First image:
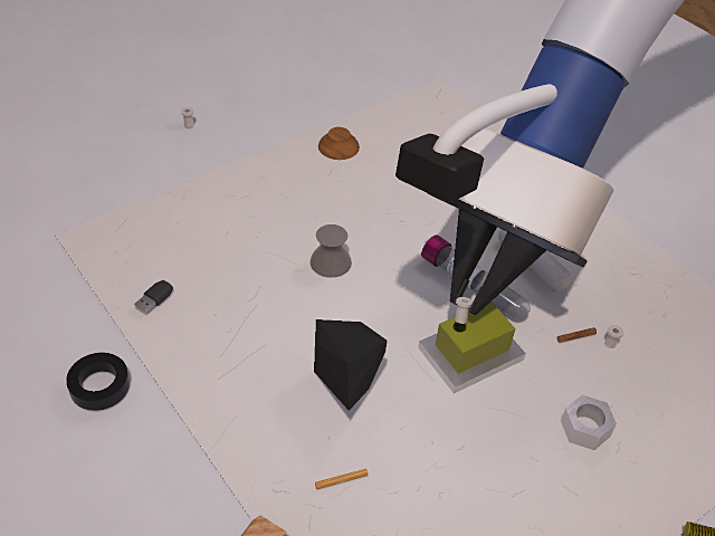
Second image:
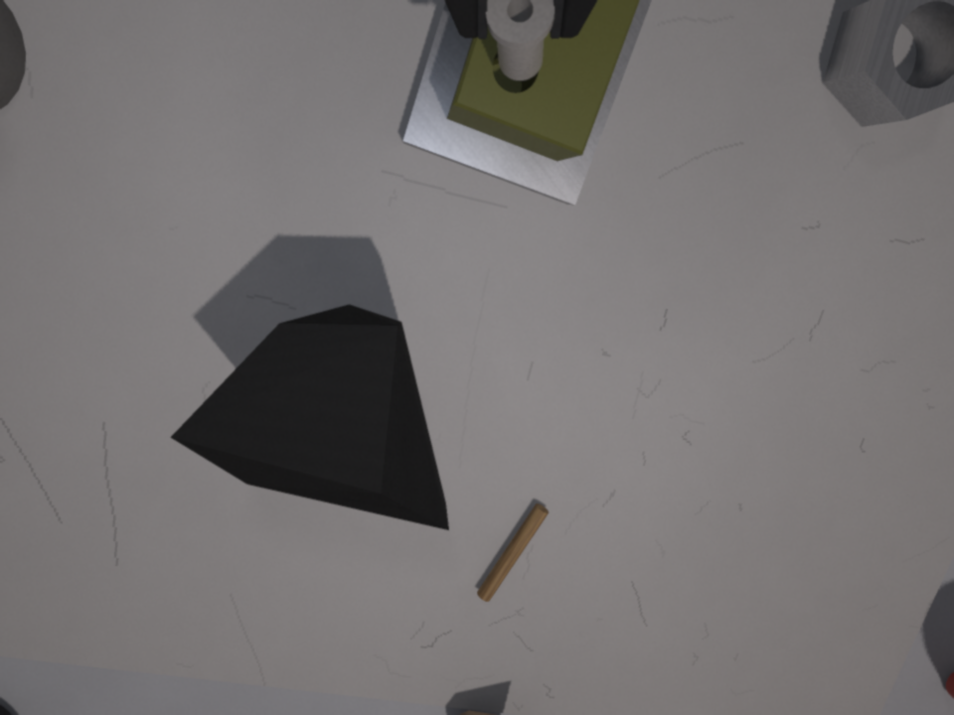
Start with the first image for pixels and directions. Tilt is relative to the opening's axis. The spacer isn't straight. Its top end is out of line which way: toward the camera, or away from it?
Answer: away
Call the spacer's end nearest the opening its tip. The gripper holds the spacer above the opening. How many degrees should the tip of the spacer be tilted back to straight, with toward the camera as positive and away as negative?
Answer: -20°
